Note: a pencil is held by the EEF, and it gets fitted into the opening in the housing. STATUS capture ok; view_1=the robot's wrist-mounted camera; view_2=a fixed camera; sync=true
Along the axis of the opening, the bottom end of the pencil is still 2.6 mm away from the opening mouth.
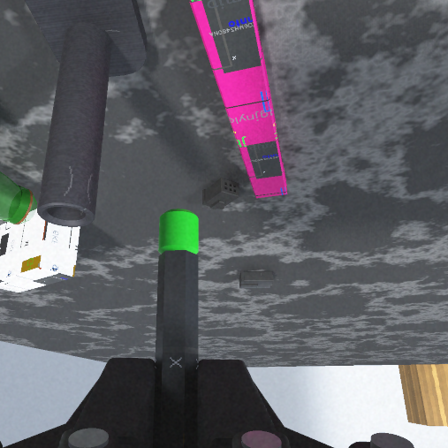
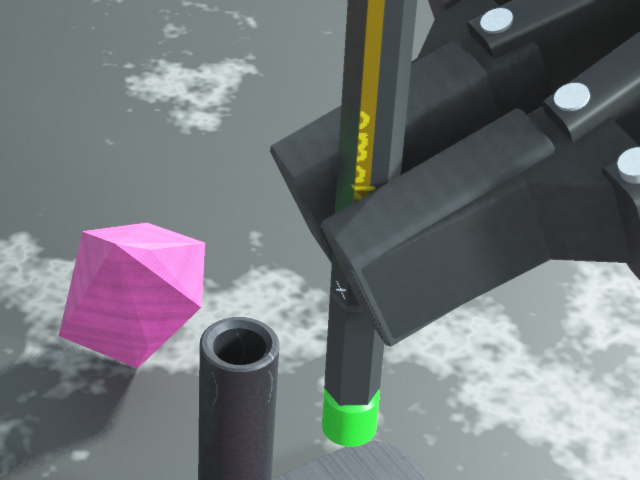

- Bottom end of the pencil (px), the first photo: (178, 214)
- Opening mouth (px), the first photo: (66, 216)
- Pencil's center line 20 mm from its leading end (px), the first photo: (177, 305)
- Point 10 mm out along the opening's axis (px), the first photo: (61, 256)
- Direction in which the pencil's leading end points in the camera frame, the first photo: [0.01, -0.93, 0.36]
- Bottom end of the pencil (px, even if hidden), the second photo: (348, 430)
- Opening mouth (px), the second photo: (239, 342)
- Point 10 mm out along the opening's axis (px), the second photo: (241, 297)
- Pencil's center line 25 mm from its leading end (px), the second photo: (358, 312)
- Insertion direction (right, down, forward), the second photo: [-0.06, 0.77, 0.63]
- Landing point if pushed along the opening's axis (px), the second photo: (347, 441)
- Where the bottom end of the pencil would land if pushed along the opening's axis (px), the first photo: (179, 204)

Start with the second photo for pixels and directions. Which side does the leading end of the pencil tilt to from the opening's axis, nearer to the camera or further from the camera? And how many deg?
1 degree further

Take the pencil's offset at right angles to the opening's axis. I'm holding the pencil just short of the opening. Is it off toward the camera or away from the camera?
It's off toward the camera.

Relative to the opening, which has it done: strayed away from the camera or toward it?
toward

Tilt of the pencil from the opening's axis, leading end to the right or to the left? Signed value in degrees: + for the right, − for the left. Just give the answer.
+1

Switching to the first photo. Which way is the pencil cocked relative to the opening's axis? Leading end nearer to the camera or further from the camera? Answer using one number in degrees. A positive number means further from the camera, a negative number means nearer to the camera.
-1

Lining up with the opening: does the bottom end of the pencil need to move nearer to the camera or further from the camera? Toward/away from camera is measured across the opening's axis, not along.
Further

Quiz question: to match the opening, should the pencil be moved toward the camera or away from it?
Away from it

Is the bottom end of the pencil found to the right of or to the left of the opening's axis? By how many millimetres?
25.4 mm right

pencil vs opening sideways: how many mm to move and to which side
25.4 mm, left
